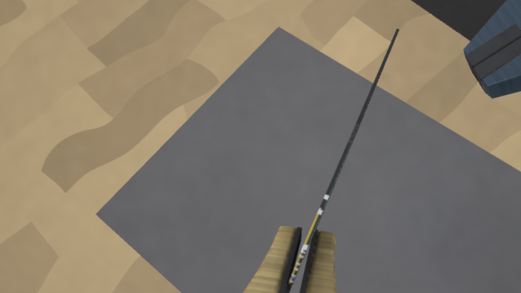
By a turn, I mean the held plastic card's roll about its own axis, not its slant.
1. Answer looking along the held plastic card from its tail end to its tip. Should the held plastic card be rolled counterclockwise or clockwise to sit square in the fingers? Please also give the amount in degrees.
counterclockwise, 10.6°
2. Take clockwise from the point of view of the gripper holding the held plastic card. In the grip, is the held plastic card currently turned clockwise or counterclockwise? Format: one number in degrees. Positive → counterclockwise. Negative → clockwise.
-10.6
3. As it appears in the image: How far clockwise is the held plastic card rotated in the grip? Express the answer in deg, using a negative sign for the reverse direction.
10.6
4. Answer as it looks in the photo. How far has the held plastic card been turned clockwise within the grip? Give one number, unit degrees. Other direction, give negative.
10.6
